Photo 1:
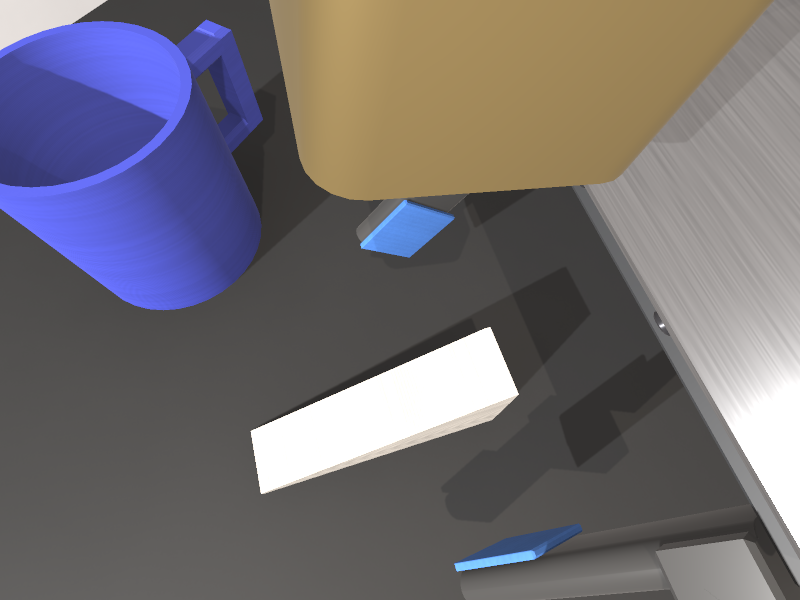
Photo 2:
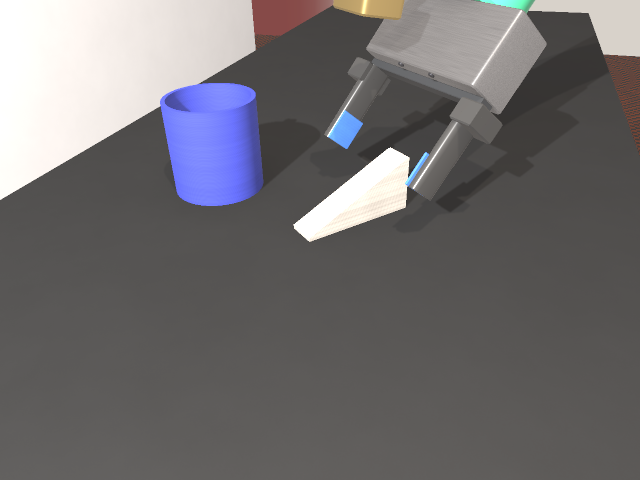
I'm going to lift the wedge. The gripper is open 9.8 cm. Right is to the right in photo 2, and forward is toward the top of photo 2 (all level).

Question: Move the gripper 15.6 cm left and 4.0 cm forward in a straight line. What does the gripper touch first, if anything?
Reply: The mug
